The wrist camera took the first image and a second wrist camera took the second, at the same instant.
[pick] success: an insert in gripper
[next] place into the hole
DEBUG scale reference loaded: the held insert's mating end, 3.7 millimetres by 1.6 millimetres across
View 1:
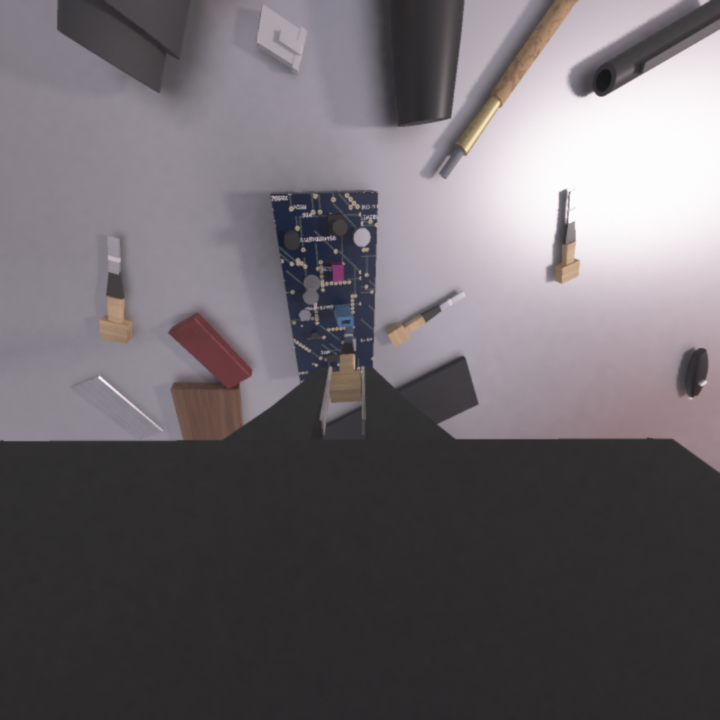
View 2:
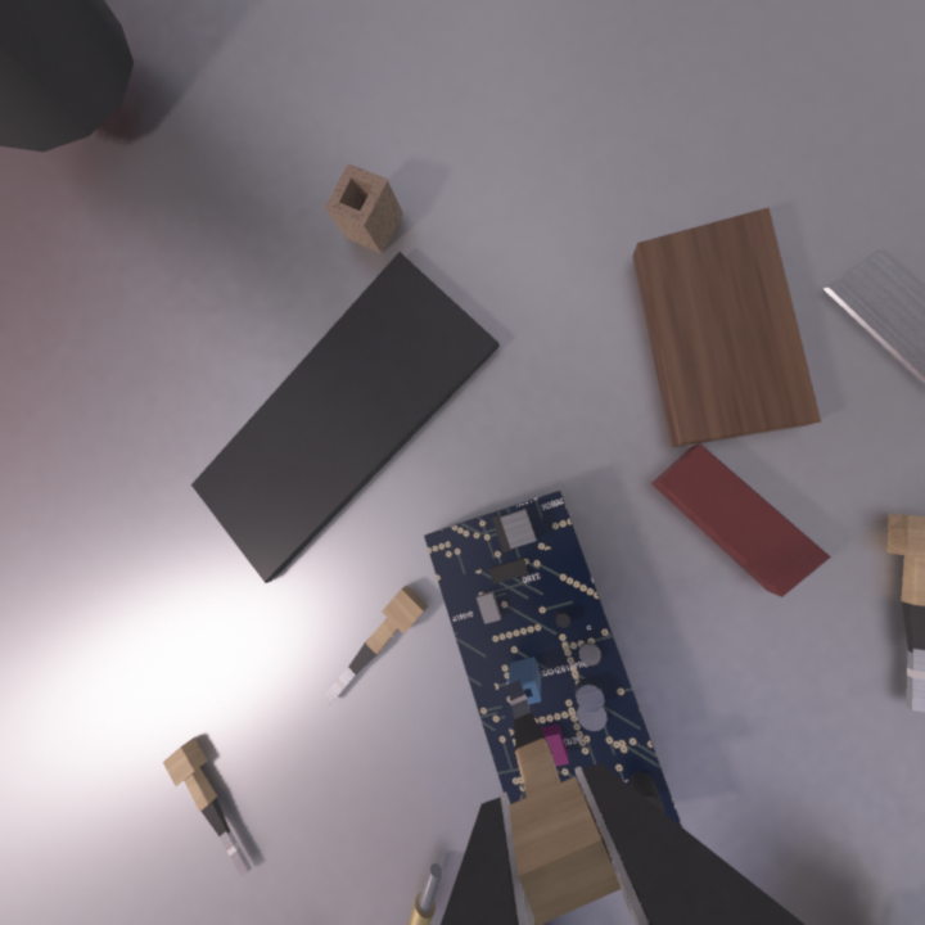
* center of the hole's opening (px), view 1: [345, 322]
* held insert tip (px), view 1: [349, 327]
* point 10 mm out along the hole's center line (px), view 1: [349, 331]
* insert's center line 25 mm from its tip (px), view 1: [347, 355]
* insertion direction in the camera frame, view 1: [-0.19, -0.57, 0.80]
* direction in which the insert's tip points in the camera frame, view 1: [0.00, -0.58, 0.82]
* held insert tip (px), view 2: [514, 685]
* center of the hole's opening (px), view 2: [523, 694]
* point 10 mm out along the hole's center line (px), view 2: [522, 717]
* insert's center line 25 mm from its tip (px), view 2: [531, 746]
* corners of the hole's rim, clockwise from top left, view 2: [514, 691], [530, 688], [533, 696], [517, 700]
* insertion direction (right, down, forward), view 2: [0.21, 0.06, 0.98]
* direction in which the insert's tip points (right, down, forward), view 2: [0.02, 0.12, 0.99]
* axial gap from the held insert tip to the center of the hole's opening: 0.5 mm
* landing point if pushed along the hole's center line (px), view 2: [514, 684]
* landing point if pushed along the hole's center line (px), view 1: [349, 326]
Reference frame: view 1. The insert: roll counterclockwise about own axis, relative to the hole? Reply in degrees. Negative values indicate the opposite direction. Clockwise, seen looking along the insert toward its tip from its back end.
4
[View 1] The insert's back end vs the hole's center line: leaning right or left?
left
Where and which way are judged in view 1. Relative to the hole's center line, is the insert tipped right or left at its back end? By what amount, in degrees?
11 degrees left
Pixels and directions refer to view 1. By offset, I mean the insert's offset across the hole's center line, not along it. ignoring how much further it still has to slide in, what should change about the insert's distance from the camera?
make it closer
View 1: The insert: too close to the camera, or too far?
Too far
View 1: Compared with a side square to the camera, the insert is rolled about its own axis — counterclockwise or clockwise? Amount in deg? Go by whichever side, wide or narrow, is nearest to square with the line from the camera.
Can't tell exactly from this view: somewhere between 20 degrees clockwise and 14 degrees counterclockwise. I'd look again from closer, or from another side.
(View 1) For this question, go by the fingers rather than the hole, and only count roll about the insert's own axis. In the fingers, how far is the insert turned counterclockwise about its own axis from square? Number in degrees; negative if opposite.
4
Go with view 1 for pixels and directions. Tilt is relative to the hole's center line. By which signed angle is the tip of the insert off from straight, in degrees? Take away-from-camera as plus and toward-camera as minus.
+3°
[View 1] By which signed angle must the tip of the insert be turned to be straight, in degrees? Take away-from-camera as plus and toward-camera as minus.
-3°
